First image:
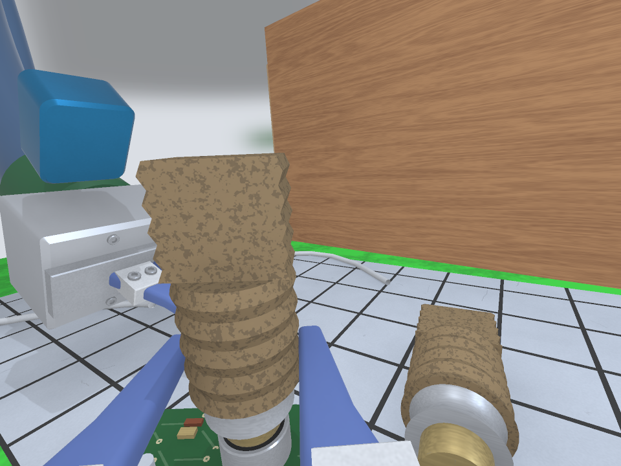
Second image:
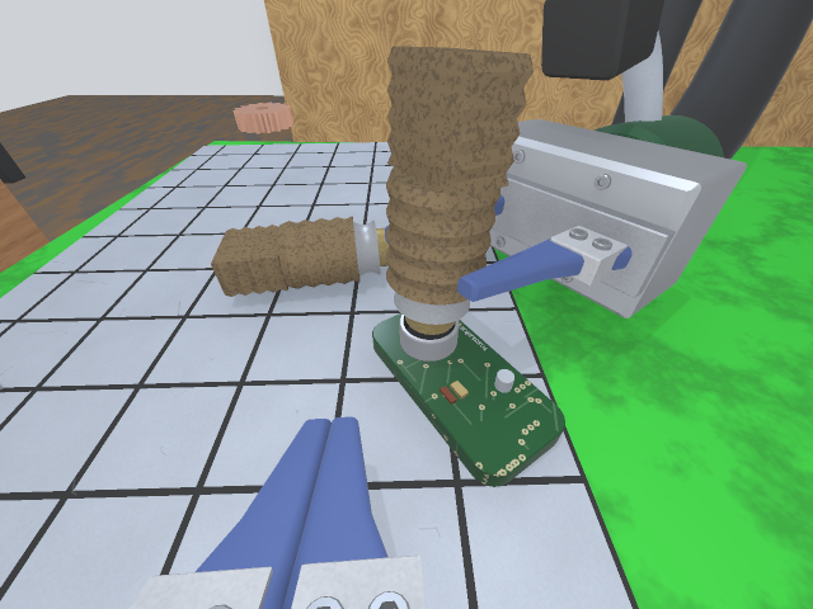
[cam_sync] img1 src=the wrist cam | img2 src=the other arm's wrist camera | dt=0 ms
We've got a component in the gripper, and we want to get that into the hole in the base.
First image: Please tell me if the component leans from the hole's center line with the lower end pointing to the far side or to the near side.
far side

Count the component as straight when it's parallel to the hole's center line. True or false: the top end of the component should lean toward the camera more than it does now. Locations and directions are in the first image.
False

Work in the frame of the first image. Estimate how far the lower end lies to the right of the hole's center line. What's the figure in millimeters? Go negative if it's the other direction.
-0.2

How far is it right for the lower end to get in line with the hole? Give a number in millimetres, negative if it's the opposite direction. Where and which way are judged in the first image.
+0.2

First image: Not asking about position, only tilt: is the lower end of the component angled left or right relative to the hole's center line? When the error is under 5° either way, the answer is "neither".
neither
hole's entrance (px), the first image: (254, 422)
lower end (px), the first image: (253, 419)
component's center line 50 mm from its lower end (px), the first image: (234, 267)
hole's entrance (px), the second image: (429, 320)
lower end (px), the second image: (429, 318)
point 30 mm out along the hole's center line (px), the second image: (432, 248)
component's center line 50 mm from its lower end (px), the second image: (444, 175)
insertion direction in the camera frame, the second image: [0.01, 0.76, 0.66]
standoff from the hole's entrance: 1.1 mm
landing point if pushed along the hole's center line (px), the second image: (429, 320)
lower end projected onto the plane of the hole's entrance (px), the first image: (253, 422)

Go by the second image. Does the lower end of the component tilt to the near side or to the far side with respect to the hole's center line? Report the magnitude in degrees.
near side, 4°

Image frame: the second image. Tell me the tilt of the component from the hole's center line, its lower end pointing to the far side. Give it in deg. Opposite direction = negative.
-4
